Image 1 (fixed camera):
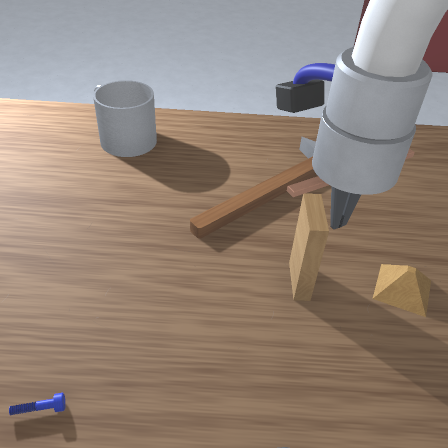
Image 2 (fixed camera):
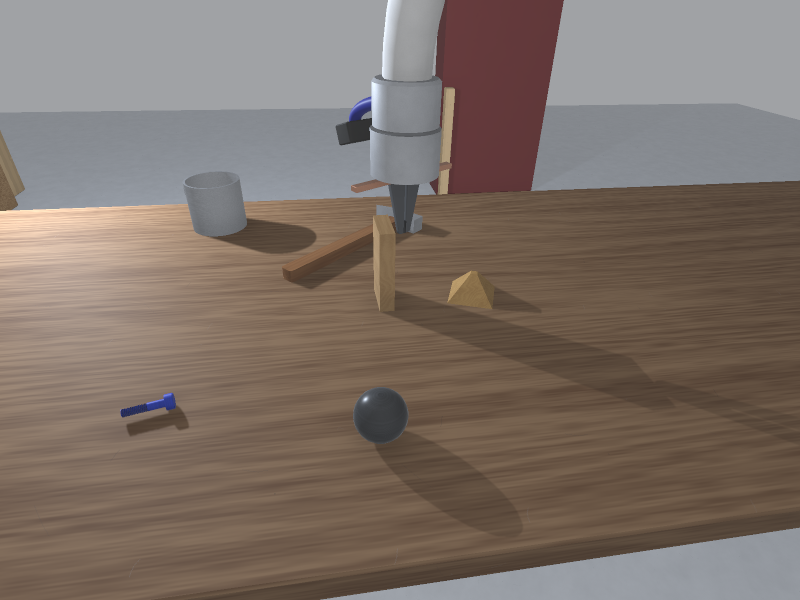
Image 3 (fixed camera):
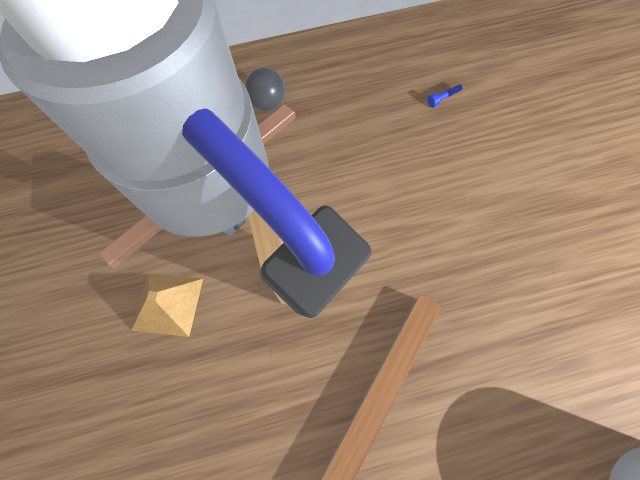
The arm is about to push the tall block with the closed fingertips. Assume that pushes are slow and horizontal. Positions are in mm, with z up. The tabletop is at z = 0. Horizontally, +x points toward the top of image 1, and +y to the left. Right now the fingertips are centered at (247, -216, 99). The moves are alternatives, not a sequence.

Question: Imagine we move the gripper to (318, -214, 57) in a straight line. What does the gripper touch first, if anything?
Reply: The tall block

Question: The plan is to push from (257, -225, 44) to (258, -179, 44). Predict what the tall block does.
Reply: It starts to tip over.
